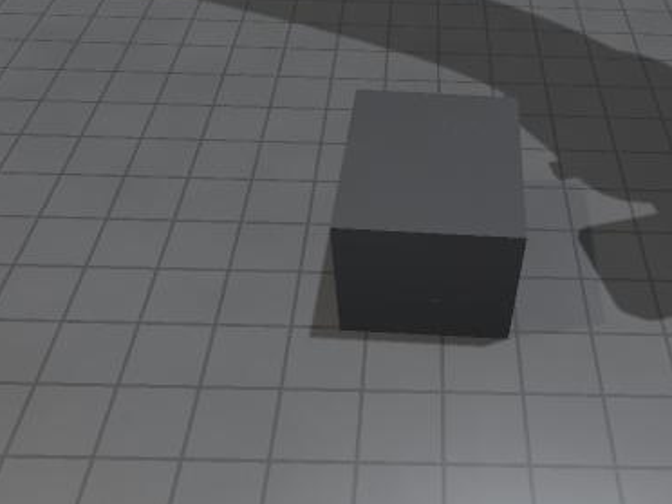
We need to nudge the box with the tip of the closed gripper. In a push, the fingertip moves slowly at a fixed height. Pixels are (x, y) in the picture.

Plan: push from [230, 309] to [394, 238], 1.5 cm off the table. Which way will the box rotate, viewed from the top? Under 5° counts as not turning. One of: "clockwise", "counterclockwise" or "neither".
counterclockwise
